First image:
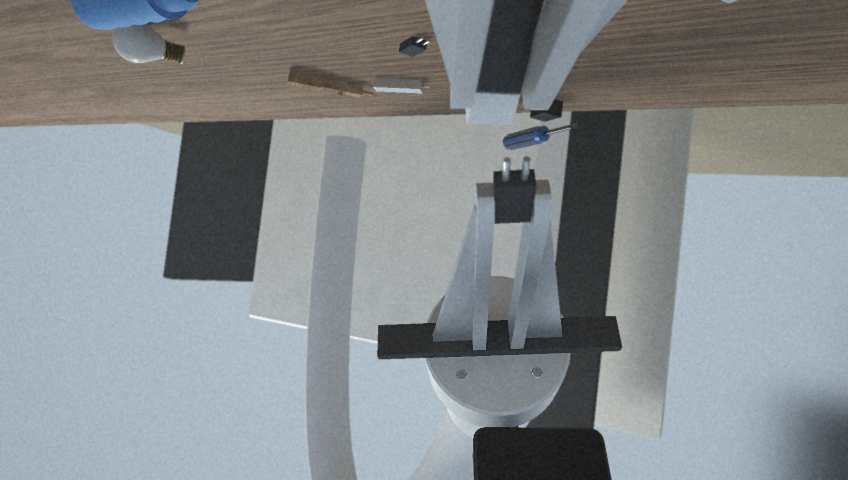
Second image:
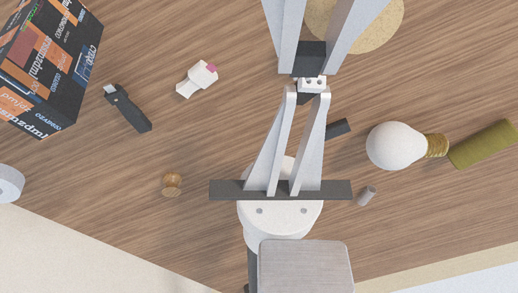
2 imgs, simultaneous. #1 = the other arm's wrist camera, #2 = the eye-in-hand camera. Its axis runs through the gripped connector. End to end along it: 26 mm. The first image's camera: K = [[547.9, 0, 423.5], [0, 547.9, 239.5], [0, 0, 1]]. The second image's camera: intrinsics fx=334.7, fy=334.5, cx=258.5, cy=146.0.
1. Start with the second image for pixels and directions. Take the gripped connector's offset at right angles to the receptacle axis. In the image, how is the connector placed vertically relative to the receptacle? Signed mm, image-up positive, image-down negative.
-2.2 mm
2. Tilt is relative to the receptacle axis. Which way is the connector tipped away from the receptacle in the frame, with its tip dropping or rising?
dropping
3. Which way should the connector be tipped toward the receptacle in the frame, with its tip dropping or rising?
rising
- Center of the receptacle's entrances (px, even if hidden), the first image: [488, 116]
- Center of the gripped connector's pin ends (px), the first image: [517, 159]
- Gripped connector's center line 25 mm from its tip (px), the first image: [511, 212]
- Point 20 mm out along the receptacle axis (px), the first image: [476, 173]
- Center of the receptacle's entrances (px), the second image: [314, 81]
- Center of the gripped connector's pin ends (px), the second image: [301, 78]
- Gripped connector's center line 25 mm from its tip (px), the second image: [309, 50]
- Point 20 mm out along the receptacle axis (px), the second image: [328, 68]
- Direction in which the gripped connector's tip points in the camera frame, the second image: [0.01, 0.19, 0.98]
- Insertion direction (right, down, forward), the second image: [-0.13, 0.07, 0.99]
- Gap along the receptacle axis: 11.7 mm
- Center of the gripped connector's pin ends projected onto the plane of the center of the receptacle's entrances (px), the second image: [294, 85]
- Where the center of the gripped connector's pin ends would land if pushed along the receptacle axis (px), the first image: [526, 124]
